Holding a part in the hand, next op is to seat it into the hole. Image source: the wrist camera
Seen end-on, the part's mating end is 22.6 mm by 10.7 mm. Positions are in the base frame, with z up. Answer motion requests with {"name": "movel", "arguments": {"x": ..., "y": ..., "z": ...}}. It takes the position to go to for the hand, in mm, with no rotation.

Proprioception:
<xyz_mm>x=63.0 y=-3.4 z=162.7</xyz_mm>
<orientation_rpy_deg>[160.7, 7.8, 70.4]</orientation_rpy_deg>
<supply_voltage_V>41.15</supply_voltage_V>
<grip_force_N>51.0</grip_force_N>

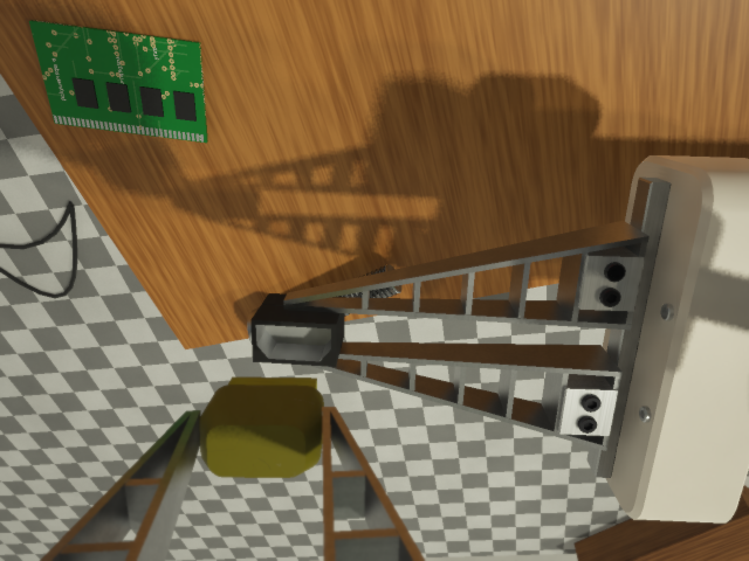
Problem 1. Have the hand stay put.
{"name": "movel", "arguments": {"x": 63.0, "y": -3.4, "z": 162.7}}
